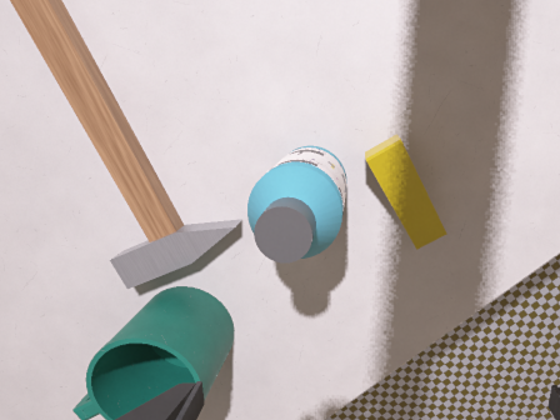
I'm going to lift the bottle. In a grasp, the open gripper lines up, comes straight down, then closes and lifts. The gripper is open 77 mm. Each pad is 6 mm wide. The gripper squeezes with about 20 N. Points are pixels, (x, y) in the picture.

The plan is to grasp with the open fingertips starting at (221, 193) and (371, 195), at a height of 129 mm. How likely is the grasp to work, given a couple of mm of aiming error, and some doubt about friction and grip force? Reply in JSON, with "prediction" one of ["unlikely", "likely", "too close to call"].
{"prediction": "too close to call"}
